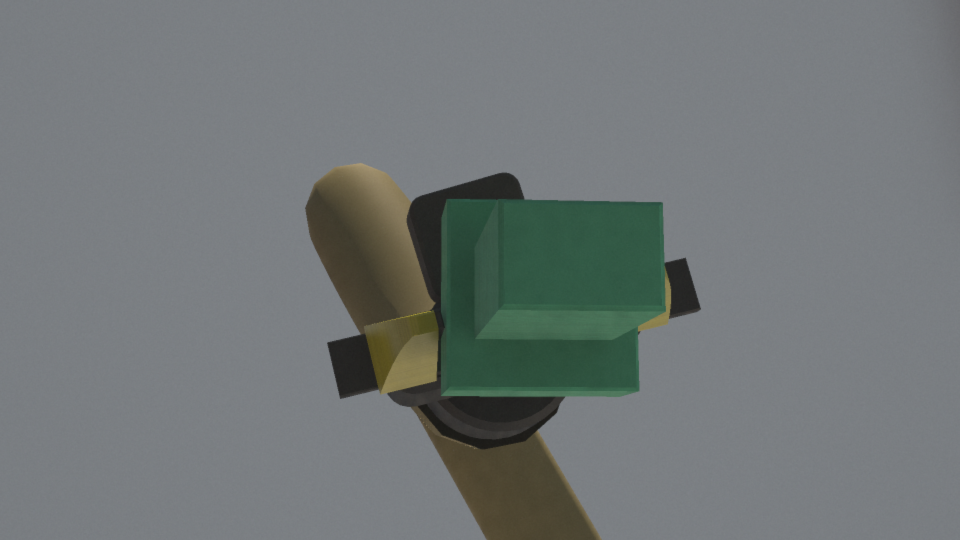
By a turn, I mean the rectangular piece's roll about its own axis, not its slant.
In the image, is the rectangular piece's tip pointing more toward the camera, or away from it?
toward

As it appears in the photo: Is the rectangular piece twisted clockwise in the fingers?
yes
